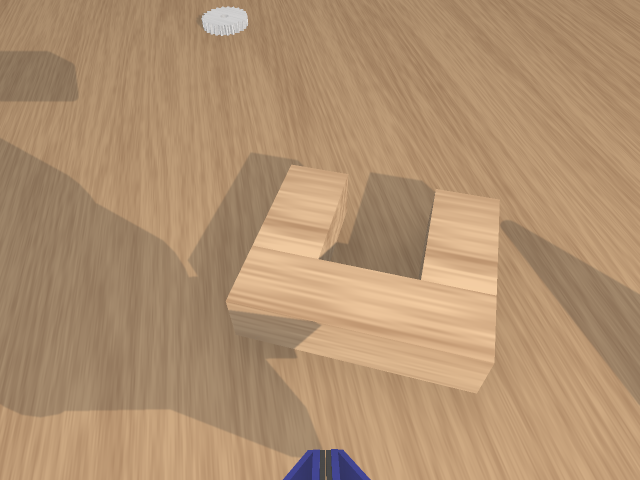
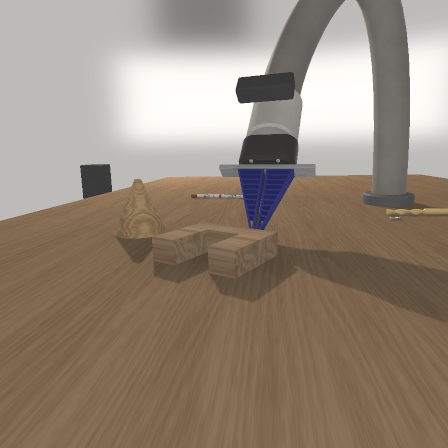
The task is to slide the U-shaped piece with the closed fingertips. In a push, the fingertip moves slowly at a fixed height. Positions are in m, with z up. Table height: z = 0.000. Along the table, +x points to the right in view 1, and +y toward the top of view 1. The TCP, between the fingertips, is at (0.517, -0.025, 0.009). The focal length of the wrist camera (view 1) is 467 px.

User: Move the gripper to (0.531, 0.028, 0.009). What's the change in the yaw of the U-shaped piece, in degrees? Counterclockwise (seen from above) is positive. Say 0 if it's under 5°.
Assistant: 0
